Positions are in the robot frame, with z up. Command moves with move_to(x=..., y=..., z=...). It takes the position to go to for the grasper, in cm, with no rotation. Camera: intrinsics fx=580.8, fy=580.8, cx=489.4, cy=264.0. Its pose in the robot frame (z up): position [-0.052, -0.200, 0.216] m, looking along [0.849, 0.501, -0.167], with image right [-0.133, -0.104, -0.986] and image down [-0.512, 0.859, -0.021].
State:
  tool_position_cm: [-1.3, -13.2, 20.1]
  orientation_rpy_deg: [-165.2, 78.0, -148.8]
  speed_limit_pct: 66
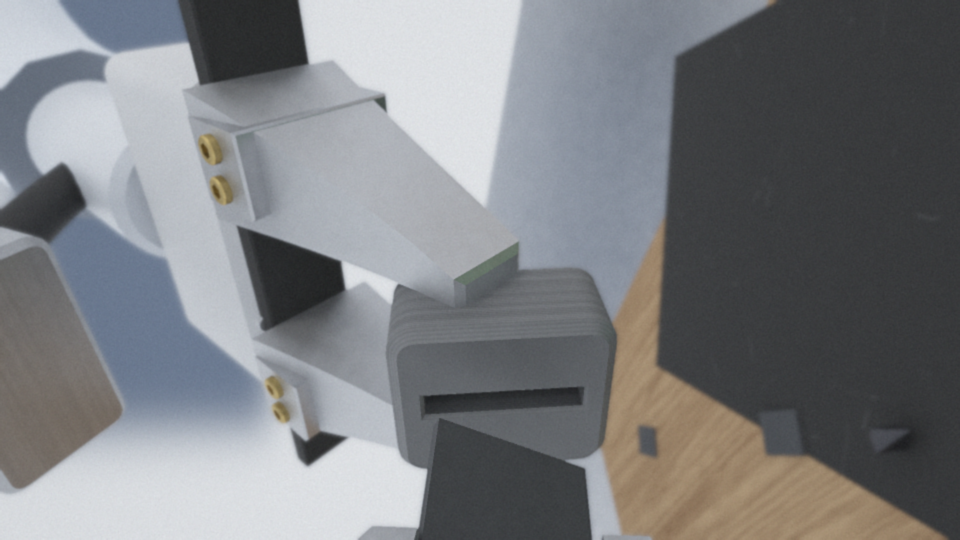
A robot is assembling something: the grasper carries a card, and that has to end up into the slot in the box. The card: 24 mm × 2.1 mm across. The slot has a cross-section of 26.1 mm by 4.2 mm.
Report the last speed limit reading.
66%
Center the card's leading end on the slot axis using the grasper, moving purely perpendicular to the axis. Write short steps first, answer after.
Now at [-1.3, -13.2, 20.1]
Move by [0.0, 0.1, 0.0]
x: -1.3 + 0.0 = -1.3
y: -13.2 + 0.1 = -13.1
z: 20.1 + 0.0 = 20.1
Answer: move_to(x=-1.3, y=-13.1, z=20.1)
